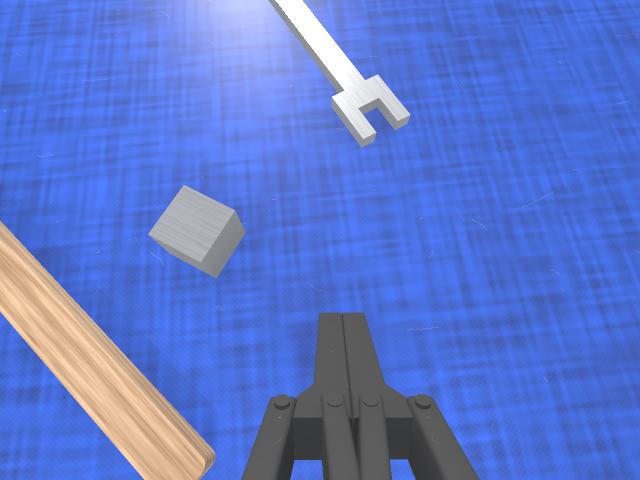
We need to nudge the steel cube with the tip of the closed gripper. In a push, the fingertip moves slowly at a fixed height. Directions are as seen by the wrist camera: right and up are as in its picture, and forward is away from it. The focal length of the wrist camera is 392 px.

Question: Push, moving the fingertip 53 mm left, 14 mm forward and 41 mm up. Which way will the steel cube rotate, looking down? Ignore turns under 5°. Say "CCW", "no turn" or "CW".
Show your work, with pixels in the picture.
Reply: The push goes from (341, 329) to (223, 232).
In the picture, it goes mostly left.
The center of mass is at (200, 233). Projected to the push's height, it's at (203, 237).
The push's line passes above the center of mass.
Pushing left, above the center of mass, turns it counterclockwise.
Answer: CCW
